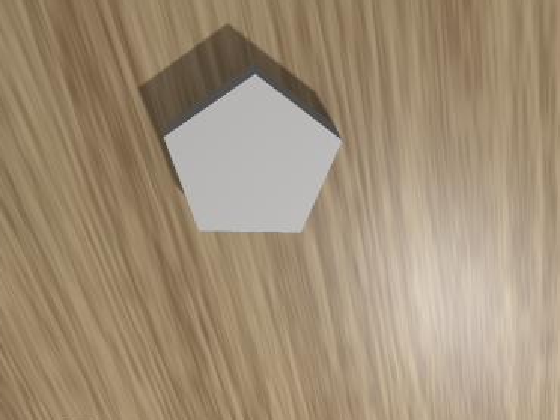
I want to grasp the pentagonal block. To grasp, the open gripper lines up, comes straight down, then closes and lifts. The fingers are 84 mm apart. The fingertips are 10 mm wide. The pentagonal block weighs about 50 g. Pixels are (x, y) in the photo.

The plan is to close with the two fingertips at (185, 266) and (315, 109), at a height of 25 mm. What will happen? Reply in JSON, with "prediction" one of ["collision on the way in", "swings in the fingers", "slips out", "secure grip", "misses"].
{"prediction": "misses"}
